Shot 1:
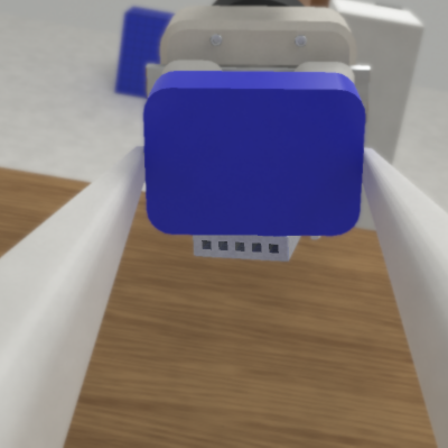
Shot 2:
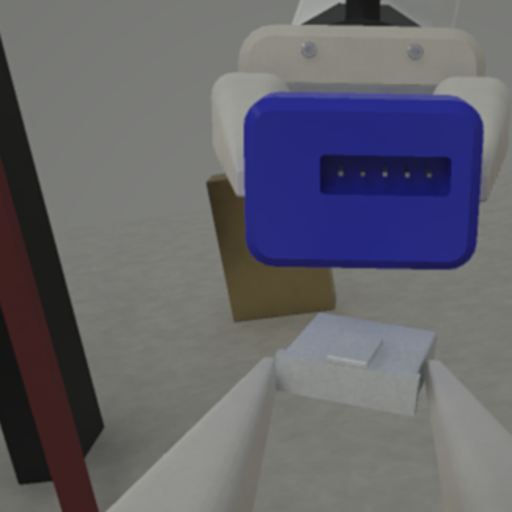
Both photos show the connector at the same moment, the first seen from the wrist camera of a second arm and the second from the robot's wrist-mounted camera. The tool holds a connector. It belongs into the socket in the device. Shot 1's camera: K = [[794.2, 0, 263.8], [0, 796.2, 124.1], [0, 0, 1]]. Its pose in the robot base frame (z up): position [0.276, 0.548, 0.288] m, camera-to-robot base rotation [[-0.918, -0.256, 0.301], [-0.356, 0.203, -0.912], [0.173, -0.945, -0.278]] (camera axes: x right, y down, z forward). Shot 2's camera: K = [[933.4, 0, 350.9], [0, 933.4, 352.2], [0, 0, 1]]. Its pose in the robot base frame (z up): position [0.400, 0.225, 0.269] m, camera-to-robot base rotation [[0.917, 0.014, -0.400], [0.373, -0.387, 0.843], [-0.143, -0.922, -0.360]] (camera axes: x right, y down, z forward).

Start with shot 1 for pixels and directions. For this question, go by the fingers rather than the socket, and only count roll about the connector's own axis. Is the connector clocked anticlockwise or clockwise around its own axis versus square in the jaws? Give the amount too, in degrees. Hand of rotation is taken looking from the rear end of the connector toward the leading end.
3.6 deg clockwise
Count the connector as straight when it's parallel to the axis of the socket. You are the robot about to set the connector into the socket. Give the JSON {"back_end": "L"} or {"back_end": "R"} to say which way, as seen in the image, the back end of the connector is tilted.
{"back_end": "R"}
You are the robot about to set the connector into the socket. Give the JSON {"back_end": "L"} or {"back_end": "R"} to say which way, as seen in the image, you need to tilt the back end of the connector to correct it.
{"back_end": "L"}
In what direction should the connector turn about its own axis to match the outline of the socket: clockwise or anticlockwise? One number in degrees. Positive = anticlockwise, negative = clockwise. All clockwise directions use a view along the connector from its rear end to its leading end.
4.0
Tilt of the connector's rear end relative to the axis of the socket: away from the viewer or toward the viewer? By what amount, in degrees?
2.1 deg away
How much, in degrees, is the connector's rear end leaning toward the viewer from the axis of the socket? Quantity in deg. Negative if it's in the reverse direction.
-2.1
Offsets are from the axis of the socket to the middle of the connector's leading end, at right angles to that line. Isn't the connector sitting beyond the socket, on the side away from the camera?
Yes
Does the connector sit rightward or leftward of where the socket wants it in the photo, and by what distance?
Rightward, 2.6 mm
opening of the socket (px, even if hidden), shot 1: (235, 128)
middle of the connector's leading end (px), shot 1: (239, 246)
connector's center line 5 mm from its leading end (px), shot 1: (245, 238)
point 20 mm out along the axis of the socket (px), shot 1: (237, 102)
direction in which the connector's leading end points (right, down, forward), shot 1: [-0.24, 0.26, -0.94]
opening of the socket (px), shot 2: (385, 175)
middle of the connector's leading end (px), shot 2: (375, 337)
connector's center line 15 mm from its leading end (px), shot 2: (356, 366)
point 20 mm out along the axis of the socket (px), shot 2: (388, 194)
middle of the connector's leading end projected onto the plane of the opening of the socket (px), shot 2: (375, 332)
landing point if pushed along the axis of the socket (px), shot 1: (239, 252)
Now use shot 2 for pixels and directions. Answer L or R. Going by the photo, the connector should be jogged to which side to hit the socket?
R
